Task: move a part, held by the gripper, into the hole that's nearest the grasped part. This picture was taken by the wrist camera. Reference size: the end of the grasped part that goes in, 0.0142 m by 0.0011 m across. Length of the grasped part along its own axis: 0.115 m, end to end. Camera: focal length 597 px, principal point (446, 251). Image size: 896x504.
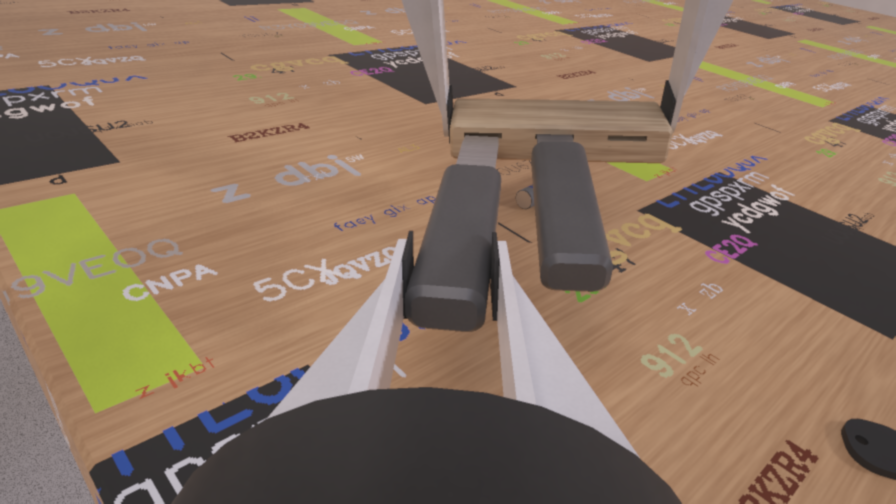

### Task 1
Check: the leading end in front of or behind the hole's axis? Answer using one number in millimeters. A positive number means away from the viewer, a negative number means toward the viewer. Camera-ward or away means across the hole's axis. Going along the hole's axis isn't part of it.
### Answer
-0.4
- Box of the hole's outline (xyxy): [463, 132, 502, 138]
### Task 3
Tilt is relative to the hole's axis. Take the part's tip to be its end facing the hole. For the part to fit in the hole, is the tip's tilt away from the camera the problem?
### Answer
Yes
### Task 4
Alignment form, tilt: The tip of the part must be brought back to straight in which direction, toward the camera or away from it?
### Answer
The tip must be brought back 4° toward the camera.
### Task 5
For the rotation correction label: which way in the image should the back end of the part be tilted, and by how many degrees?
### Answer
Right, 3°
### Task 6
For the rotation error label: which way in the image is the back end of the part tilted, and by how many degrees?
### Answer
Left, 3°
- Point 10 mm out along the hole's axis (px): (482, 146)
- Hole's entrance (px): (482, 135)
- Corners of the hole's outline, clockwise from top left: (463, 132), (502, 133), (501, 138), (463, 137)
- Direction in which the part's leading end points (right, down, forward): [0.13, -0.53, 0.84]
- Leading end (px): (481, 137)
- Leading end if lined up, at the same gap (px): (482, 138)
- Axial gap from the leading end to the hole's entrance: 2.5 mm
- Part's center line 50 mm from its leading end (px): (470, 192)
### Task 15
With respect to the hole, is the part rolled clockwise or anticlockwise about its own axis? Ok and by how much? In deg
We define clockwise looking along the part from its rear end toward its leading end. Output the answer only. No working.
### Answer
Clockwise, 1°
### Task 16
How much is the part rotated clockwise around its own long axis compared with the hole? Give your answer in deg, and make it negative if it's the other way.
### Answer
+1
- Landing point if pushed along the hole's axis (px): (482, 134)
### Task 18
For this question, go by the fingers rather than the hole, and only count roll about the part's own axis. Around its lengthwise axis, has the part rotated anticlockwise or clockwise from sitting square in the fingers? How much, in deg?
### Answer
0°
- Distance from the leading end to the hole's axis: 0.6 mm
